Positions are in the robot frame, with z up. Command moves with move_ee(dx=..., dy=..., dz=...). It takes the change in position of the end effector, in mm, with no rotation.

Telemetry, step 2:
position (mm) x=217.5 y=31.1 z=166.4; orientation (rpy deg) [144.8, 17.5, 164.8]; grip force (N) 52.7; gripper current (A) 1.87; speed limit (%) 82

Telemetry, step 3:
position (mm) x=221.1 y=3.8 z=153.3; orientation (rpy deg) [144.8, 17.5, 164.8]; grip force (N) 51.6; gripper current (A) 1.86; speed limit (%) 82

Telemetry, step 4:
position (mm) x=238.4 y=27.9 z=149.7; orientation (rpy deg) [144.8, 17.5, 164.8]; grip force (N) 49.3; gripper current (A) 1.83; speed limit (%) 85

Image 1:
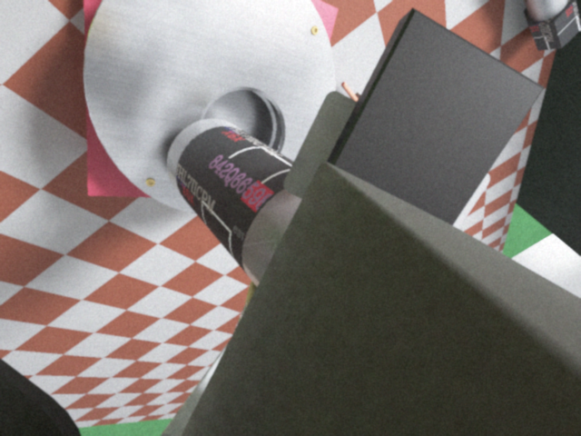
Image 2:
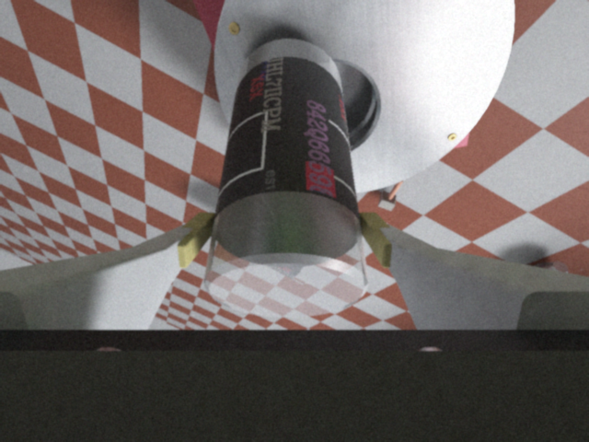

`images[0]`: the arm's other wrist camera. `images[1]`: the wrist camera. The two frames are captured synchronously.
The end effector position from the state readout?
x=238.4 y=27.9 z=149.7
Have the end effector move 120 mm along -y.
move_ee(dx=0.0, dy=-120.0, dz=0.0)
